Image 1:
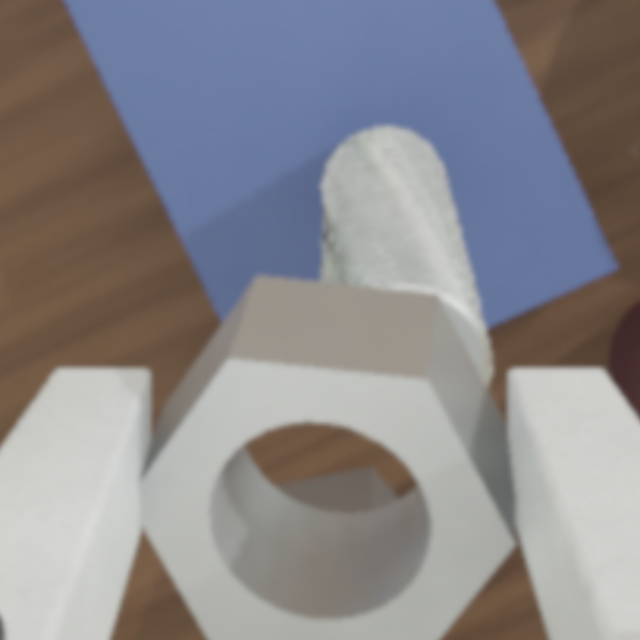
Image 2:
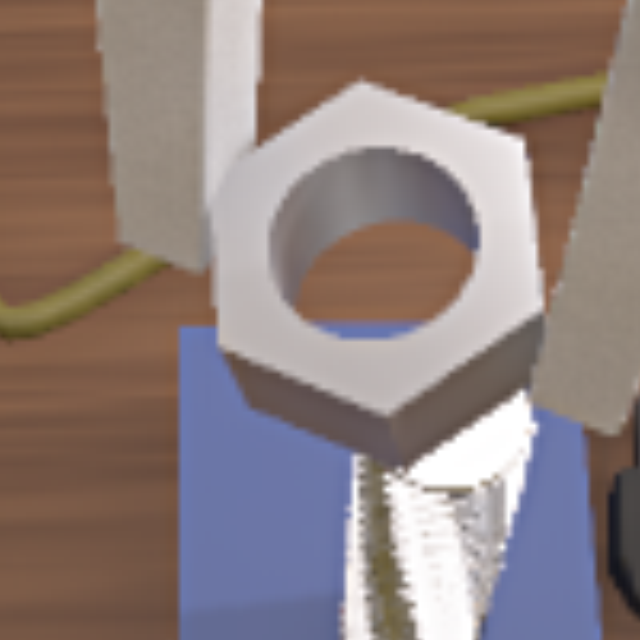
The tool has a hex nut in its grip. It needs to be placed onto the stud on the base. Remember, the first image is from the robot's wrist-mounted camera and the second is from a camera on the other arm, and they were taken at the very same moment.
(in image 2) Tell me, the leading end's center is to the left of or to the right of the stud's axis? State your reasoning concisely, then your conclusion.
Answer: Leading end at x=393, y=310, stud at x=447, y=413
Gap along the axis ≈ 13.6 mm
Pushed straight on, it lands at x=386, y=383
Its miss has a component of 64.2 px left
Scale that way ≈ 11.11 px/mm
Offset = 64.2 / 11.11 = 5.8 mm
Answer: Left
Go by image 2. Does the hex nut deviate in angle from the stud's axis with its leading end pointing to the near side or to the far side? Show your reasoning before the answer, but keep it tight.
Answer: Leading end at x=393, y=310
10 mm back along its center line: x=378, y=261
If it were straight, that would be at x=399, y=250
The difference has a component of 11.9 px to the near side
At about 10.67 px/mm, that's 11.9 / 10.67 = 1.1 mm
Its tail end leans asin(1.1 / 10) = 6° that way, so its leading end points to the far side
Answer: Far side
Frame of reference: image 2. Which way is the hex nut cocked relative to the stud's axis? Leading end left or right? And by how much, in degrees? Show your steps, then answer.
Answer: Leading end at x=393, y=310
10 mm back along its center line: x=378, y=261
If it were straight, that would be at x=399, y=250
The difference has a component of 19.1 px left
At about 12.38 px/mm, that's 19.1 / 12.38 = 1.5 mm
Its tail end leans asin(1.5 / 10) = 9° that way, so its leading end points right
Answer: Right, 9°
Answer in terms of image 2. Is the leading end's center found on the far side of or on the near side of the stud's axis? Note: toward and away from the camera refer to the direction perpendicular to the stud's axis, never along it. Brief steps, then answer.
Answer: Image 2: leading end at x=393, y=310, stud at x=447, y=413
Image 1: leading end at x=339, y=423, stud at x=405, y=367
Let g be the gap along the axis, d the offset away from image 2's camera, and s the offset to the right in image 2
s ≈ -5.8 mm
In image 2 it looks 7.9 mm out along the axis: 0.45 g + 0.89 d + 0.03 s = 7.9
In image 1 it looks 3.8 mm out along the axis: 0.37 g - 0.92 d - 0.15 s = 3.8
Solving: g = 13.5 mm, d = 2.2 mm
Answer: Far side
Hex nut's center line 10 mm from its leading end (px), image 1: x=324, y=494
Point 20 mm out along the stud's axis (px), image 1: x=417, y=462
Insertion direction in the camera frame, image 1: [0.00, -0.09, 1.00]
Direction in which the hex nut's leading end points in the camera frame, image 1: [0.12, -0.24, 0.96]
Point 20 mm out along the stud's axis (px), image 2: x=464, y=304
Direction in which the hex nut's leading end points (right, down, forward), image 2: [0.20, 0.42, 0.88]
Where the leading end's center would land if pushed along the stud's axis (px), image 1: x=338, y=361
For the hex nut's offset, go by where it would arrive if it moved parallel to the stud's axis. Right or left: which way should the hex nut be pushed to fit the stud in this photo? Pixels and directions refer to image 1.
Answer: It should be pushed to the right.
